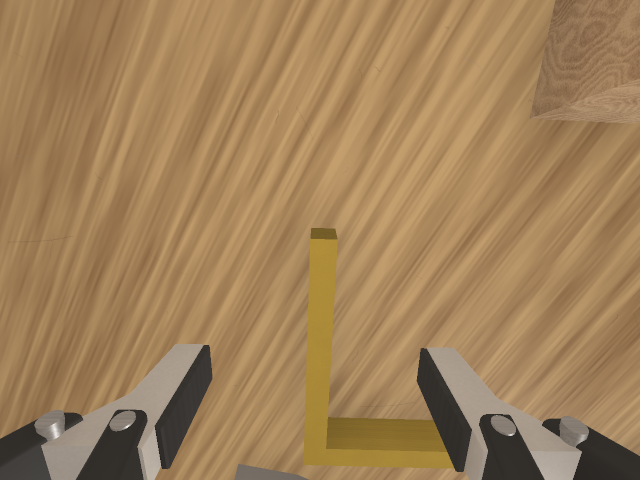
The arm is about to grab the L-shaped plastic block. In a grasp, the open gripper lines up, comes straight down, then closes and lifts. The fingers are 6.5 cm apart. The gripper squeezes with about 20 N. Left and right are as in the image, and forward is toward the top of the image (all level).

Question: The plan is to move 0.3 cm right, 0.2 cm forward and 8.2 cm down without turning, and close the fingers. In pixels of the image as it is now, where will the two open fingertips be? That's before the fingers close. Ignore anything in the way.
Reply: [265, 263] and [377, 265]

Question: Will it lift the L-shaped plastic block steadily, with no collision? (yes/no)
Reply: yes
